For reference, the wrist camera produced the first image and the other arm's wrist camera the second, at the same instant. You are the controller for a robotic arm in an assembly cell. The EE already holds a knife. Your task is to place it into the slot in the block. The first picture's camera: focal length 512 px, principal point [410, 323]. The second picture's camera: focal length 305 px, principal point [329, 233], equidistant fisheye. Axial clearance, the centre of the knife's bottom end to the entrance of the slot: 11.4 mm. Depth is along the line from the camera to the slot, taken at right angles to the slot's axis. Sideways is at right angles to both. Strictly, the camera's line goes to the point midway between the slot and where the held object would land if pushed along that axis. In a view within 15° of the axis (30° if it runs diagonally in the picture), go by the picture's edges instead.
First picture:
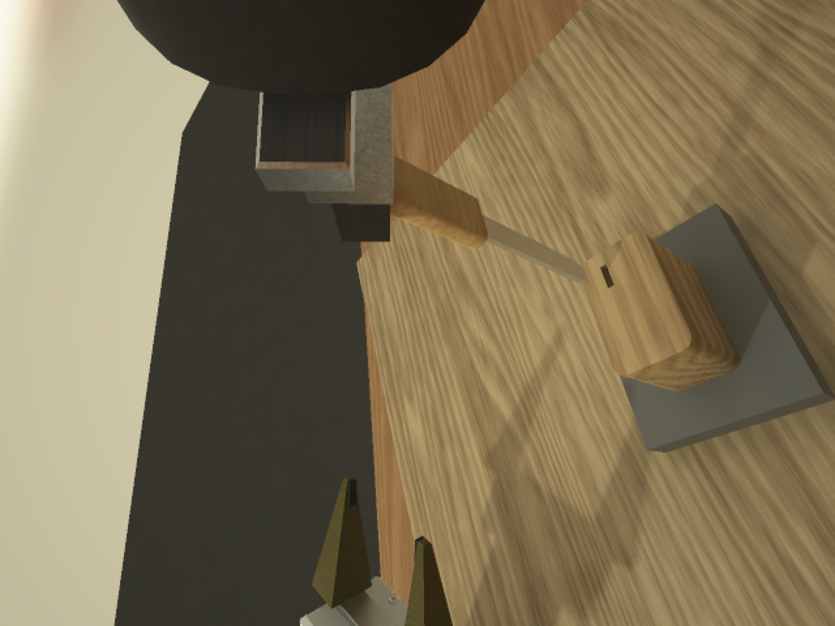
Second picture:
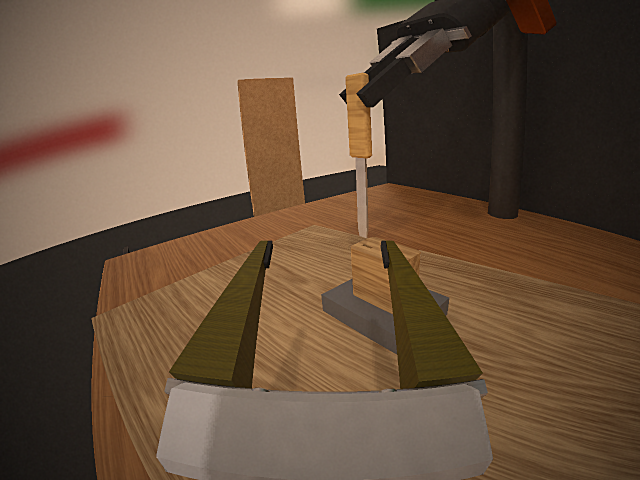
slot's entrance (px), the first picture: [606, 276]
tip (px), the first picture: [584, 275]
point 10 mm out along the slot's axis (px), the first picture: [595, 270]
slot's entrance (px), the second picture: [367, 246]
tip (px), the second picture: [363, 236]
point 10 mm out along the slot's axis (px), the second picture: [366, 236]
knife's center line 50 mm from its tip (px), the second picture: [361, 184]
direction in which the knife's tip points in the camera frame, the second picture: [0.06, 0.93, 0.36]
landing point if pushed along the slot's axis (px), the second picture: [363, 248]
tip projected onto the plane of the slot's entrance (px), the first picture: [597, 281]
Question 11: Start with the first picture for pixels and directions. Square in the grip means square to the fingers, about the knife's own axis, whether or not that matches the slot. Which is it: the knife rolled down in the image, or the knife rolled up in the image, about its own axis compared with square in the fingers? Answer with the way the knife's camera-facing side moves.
up
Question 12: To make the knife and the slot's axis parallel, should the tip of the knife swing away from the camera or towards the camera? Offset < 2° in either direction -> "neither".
neither
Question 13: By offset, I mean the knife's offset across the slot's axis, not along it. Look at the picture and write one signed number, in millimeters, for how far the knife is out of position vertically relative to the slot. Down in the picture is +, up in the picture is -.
+4.3 mm
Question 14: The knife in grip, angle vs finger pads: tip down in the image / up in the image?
down
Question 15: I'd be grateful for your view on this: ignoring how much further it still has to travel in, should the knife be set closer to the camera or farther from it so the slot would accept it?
closer
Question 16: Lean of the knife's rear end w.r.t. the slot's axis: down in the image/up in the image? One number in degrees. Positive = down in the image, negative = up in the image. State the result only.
0
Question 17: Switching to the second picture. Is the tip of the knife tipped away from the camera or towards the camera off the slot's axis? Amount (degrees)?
away, 1°
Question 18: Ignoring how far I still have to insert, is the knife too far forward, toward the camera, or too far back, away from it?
It's too far forward.
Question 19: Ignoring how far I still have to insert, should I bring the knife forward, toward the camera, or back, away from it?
I should bring it back.
